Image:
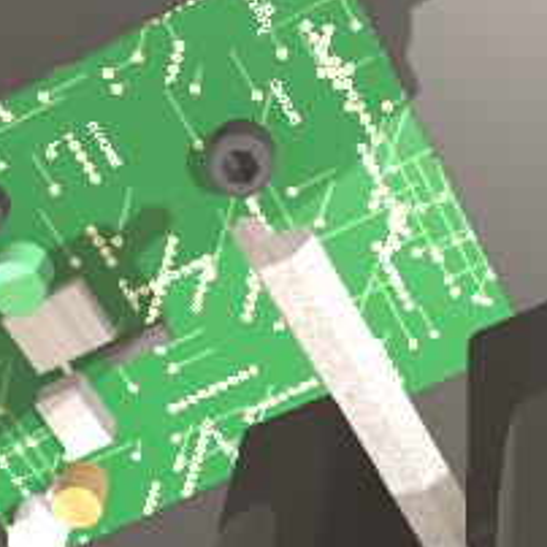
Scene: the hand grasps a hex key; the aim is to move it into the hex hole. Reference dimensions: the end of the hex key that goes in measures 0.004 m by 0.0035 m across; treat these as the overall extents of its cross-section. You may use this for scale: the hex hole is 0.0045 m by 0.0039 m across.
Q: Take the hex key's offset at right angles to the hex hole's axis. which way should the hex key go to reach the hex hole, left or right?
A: left
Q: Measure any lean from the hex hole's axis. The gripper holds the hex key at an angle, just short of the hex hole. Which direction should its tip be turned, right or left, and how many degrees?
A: Right, 13 degrees
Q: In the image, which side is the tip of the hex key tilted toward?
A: Left
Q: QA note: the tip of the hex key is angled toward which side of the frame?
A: Left
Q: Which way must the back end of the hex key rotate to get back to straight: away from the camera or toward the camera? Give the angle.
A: Away from the camera, 7°
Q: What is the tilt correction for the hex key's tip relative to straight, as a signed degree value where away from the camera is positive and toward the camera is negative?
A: -7°
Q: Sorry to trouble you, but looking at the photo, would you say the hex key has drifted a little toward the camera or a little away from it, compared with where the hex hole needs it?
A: away
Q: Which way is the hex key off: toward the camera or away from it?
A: Away from the camera, 0.8 mm.
